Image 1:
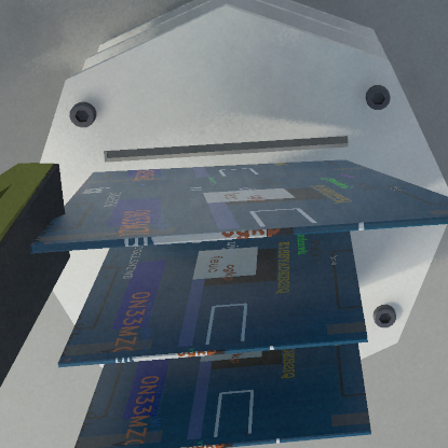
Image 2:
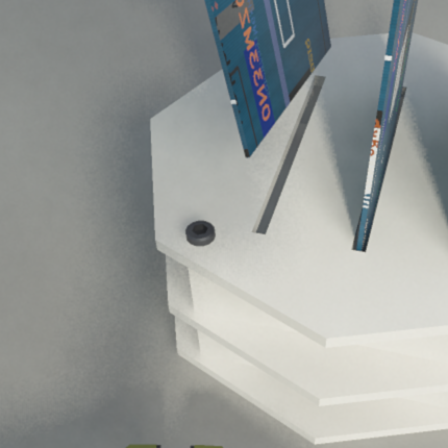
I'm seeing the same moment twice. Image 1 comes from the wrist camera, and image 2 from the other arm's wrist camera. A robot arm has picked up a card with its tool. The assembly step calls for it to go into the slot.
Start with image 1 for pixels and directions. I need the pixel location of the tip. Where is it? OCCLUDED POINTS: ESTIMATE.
(223, 167)
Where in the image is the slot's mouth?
(227, 148)
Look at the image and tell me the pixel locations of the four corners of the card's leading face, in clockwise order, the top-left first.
(100, 171), (339, 159), (339, 163), (100, 175)
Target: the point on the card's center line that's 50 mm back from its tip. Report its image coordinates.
(247, 195)
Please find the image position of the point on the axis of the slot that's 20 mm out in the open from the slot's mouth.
(220, 182)
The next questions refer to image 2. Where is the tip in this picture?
(294, 95)
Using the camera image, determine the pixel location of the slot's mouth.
(292, 145)
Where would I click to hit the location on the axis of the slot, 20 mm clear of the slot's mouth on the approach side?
(295, 56)
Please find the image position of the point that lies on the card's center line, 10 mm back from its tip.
(284, 43)
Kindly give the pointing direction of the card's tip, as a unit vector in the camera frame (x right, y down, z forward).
[0.24, 0.74, 0.63]
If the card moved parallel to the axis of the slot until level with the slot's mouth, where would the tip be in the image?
(292, 145)
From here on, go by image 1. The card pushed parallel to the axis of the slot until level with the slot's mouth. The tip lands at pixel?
(227, 148)
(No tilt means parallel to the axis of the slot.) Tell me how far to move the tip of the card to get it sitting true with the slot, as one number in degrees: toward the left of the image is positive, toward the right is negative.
-5°
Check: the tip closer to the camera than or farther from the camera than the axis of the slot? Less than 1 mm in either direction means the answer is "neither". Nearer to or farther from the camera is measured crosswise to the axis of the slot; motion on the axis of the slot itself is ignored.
neither
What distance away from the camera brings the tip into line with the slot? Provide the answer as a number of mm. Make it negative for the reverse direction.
0
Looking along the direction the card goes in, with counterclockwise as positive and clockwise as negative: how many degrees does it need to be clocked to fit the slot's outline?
3°
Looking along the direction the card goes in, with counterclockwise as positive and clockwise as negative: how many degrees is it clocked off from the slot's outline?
-3°
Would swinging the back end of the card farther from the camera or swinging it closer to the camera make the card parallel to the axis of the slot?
farther
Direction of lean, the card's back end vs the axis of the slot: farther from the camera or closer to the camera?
closer
